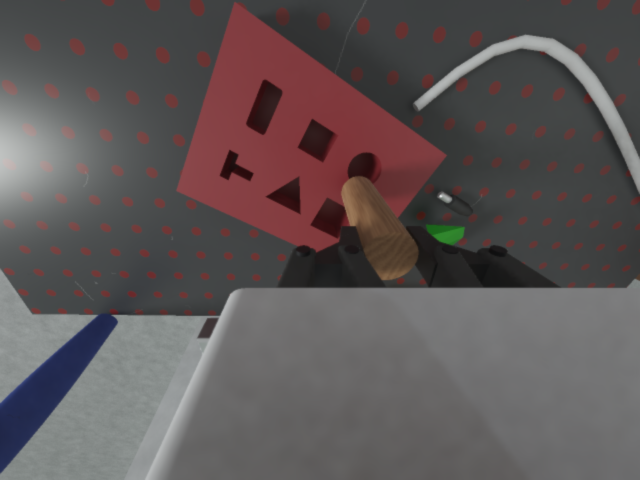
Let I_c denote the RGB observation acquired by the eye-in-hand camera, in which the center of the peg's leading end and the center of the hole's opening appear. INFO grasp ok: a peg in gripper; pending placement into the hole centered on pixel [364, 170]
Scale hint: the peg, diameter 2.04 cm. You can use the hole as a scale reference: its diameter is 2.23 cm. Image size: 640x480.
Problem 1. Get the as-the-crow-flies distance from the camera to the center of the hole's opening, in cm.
16.3 cm
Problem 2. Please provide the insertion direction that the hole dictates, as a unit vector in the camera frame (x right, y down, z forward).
[-0.06, -0.48, 0.87]
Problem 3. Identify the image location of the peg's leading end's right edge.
[373, 192]
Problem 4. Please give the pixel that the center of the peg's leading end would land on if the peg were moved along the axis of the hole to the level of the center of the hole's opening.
[354, 187]
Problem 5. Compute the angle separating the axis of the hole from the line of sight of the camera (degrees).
19°
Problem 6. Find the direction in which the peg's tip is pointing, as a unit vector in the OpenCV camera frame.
[0.00, -0.49, 0.87]
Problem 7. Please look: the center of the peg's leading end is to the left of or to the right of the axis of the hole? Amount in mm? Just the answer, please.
left, 5.8 mm
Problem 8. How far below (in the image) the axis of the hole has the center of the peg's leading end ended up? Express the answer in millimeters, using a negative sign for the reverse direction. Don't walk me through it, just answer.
+11.3
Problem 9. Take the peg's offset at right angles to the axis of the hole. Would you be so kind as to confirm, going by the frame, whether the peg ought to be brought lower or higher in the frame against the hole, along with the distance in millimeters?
Higher, 11.3 mm
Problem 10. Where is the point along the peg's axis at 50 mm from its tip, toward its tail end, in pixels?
[374, 227]
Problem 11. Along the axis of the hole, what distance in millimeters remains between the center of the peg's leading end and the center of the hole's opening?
10.4 mm
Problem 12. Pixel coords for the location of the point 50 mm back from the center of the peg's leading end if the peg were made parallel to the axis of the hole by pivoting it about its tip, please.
[380, 227]
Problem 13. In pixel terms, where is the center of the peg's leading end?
[357, 192]
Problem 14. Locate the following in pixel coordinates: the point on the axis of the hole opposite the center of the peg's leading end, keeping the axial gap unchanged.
[368, 174]
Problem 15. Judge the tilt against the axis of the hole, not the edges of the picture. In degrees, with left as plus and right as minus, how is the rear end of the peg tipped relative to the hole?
+3°
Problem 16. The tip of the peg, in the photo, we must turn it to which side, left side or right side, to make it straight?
left
